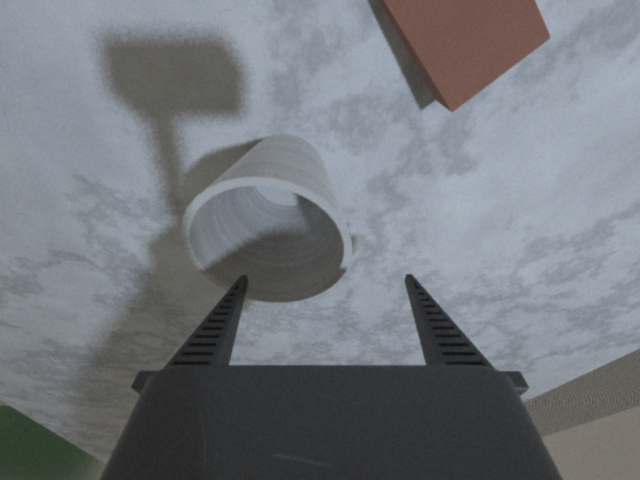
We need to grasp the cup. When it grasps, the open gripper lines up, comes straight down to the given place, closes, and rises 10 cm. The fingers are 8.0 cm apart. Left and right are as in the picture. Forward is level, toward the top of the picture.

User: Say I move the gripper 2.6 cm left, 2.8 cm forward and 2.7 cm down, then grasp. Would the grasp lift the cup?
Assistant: Yes

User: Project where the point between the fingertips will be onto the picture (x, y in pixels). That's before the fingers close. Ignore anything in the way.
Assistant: [276, 201]

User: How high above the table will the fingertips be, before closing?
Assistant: 4.8 cm

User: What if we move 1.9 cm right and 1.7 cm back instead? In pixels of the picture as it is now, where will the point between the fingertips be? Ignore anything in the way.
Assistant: [360, 298]

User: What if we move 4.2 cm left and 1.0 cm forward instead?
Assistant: [239, 263]

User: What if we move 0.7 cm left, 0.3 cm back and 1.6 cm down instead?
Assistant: [312, 259]

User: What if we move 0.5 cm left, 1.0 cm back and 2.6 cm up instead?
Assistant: [314, 334]

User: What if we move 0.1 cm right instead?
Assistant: [328, 277]

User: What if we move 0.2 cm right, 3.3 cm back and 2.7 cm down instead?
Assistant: [328, 279]

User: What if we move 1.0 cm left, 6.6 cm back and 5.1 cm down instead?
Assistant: [311, 282]

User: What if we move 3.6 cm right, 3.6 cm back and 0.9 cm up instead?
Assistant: [388, 332]
